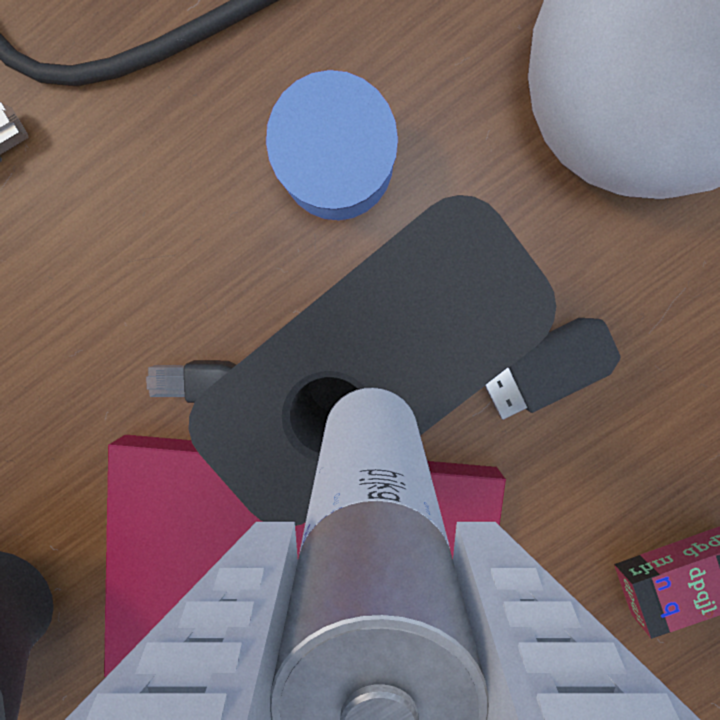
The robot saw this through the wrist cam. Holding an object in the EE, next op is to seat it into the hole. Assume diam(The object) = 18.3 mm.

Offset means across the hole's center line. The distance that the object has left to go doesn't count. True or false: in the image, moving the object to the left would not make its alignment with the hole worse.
True
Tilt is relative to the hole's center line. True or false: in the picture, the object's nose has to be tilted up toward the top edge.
False
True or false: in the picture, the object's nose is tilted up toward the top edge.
True
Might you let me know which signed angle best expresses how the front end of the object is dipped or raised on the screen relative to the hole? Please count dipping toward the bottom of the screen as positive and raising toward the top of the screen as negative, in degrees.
-6°
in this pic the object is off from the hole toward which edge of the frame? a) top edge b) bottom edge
a
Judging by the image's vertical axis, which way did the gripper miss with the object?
Up
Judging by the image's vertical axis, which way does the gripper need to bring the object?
Down
